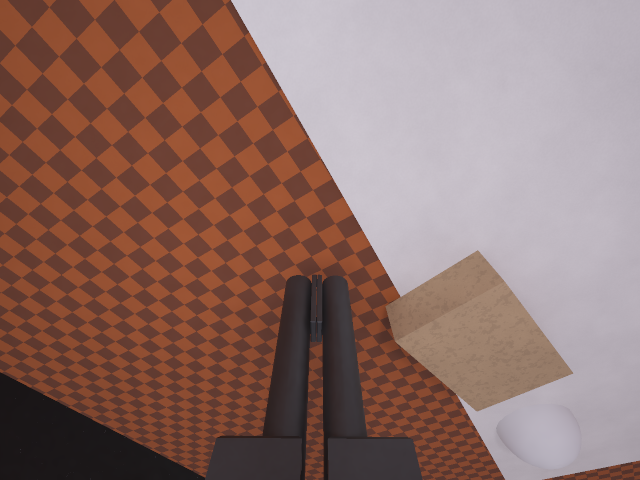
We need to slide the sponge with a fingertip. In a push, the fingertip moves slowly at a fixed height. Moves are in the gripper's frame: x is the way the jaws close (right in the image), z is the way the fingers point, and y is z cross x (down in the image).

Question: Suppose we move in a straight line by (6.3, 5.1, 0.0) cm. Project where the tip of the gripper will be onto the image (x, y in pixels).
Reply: (419, 349)

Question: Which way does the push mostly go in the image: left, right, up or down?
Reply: right

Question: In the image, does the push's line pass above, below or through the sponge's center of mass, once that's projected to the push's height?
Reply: Below it

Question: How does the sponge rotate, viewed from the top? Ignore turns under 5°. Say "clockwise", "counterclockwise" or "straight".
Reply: counterclockwise

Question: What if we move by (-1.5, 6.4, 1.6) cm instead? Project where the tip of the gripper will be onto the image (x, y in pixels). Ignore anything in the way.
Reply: (293, 341)

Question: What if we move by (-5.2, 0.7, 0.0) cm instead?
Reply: (218, 293)

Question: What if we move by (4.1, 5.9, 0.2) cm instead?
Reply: (380, 355)
